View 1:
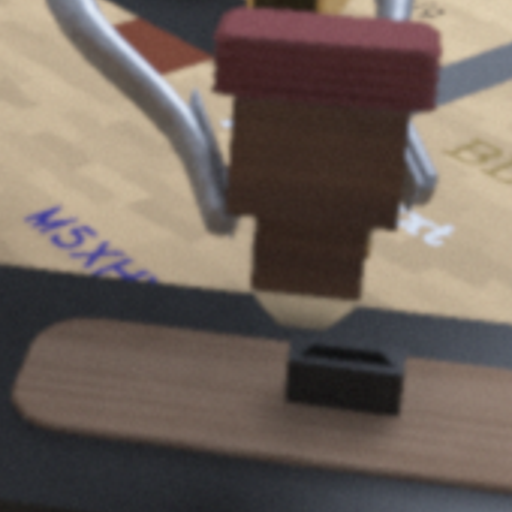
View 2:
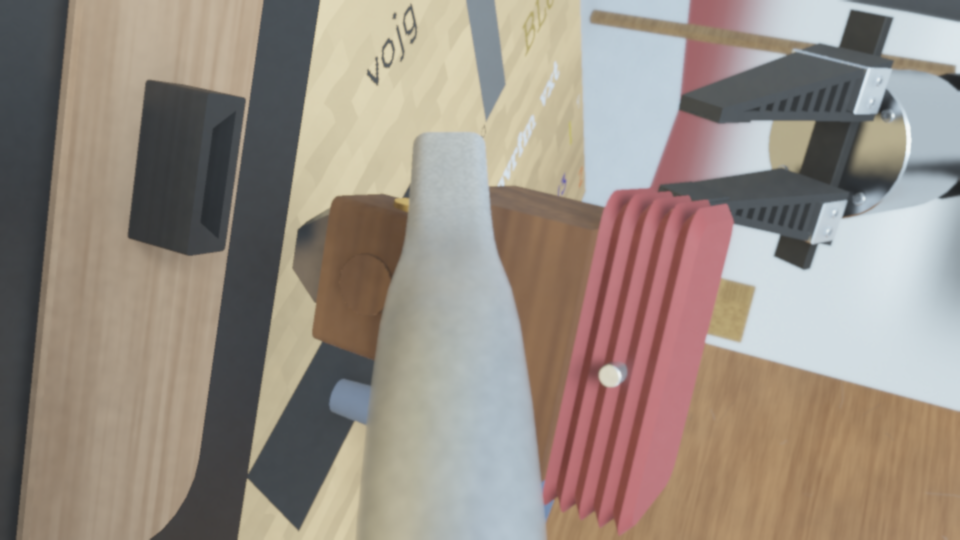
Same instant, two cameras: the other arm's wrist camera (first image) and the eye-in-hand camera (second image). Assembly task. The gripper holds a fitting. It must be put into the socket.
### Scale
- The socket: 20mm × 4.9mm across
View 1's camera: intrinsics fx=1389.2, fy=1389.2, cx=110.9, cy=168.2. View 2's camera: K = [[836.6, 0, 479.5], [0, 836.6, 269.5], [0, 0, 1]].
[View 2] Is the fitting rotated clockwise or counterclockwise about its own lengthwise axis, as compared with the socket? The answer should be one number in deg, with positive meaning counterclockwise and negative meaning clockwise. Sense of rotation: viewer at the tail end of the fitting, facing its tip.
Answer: 1.2
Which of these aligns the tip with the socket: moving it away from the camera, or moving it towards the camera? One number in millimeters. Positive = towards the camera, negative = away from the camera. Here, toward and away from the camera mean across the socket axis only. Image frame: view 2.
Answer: 9.2
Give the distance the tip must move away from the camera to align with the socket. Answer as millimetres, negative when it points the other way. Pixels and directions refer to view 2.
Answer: -9.2
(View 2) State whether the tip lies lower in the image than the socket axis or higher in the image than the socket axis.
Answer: Lower
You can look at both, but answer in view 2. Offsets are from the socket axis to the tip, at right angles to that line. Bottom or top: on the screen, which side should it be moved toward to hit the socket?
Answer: top
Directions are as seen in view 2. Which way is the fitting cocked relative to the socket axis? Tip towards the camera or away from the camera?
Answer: Away
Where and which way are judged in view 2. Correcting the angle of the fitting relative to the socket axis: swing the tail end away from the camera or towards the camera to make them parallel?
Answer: Away
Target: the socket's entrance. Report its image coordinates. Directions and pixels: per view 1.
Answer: (346, 354)
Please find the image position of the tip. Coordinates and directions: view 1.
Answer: (302, 325)
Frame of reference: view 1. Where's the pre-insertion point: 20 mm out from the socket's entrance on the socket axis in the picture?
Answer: (354, 273)
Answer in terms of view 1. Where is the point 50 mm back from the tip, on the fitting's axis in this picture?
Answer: (323, 89)
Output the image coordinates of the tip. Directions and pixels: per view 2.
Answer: (298, 248)
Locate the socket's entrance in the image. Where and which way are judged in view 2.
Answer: (217, 175)
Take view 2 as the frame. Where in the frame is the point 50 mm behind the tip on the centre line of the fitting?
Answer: (596, 340)
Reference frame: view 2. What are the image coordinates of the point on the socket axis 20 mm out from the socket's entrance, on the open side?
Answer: (332, 205)
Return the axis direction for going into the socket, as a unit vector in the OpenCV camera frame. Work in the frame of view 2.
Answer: [-0.92, -0.24, 0.31]
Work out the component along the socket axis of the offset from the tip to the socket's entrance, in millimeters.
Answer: 11.2 mm
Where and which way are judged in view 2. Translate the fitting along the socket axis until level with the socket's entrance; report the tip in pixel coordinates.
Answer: (239, 232)
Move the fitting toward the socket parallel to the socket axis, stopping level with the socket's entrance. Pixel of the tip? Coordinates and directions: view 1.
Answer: (299, 370)
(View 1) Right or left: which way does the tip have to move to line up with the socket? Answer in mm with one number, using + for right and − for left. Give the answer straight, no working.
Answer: 9.4
